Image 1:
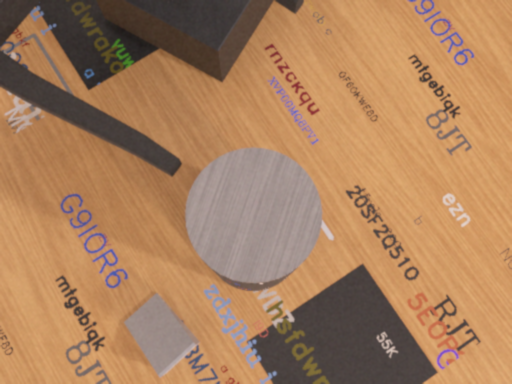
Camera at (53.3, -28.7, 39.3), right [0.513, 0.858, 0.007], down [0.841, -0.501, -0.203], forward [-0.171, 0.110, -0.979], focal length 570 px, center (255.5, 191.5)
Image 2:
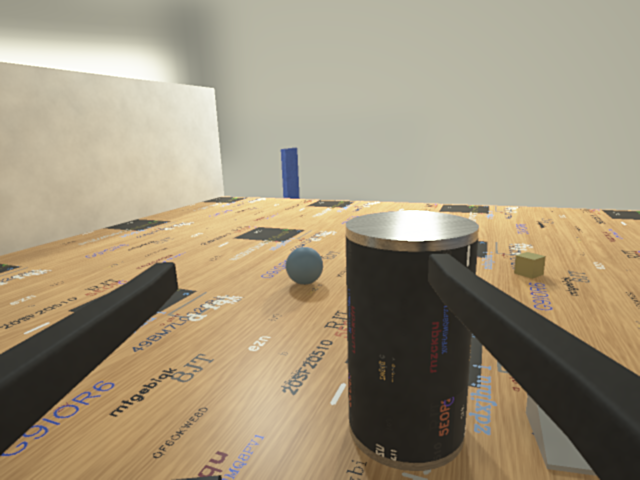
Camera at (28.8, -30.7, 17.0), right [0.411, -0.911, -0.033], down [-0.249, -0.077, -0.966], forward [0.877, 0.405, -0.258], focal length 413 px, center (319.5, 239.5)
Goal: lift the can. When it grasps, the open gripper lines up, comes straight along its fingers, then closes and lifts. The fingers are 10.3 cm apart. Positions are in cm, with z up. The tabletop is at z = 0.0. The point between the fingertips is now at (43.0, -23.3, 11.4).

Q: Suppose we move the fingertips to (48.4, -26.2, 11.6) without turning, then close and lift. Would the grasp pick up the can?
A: Yes.
